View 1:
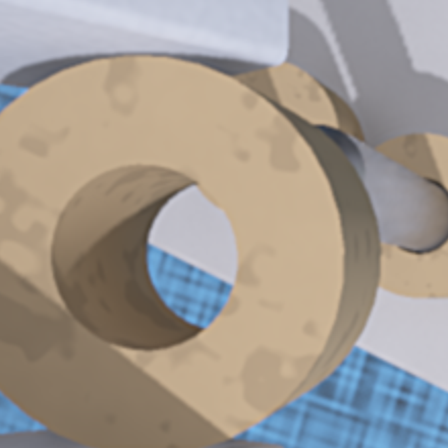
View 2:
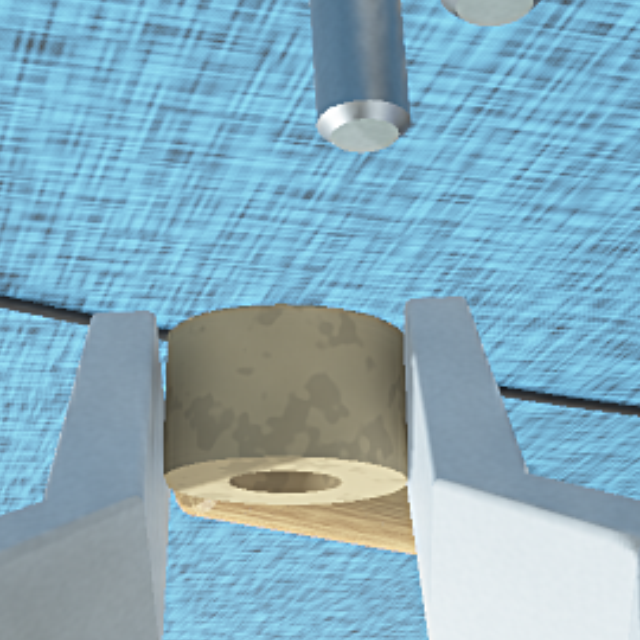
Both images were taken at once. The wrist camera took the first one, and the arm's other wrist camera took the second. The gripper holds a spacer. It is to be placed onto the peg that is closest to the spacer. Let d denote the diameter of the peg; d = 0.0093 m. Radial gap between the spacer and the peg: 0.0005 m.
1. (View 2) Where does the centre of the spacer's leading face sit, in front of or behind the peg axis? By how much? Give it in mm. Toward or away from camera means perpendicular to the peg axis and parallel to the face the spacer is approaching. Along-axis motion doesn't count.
behind, 0.5 mm
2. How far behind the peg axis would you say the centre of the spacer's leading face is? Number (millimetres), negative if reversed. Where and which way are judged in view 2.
0.5
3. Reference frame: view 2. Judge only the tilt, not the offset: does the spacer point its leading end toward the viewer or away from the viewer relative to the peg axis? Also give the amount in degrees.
toward, 6°
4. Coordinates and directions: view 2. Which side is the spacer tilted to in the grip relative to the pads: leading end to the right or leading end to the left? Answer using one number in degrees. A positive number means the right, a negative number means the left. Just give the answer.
3
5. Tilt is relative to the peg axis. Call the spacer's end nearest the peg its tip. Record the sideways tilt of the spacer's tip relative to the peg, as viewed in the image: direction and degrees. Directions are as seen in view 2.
Right, 4°
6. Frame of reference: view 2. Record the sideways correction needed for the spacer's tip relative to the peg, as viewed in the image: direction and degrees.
Left, 4°
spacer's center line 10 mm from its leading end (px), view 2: x=286, y=444
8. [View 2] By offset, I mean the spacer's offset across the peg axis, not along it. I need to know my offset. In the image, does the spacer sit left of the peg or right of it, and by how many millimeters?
Left of it, 8.5 mm
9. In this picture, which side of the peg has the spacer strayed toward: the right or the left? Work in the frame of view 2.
It has strayed toward the left.
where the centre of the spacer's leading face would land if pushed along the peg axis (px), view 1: x=319, y=266
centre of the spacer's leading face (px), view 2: x=287, y=338
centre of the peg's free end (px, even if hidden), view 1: x=311, y=172
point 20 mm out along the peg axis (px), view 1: x=215, y=135
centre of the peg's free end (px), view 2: x=364, y=135
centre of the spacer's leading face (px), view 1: x=222, y=255
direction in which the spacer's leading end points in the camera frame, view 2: [-0.01, -0.95, 0.31]
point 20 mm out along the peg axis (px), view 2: x=378, y=323
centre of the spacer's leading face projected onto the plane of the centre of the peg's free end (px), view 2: x=278, y=143
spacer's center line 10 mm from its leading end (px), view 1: x=167, y=257
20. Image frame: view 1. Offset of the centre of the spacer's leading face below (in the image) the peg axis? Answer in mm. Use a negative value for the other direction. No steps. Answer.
8.0
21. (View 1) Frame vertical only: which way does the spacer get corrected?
Toward the top
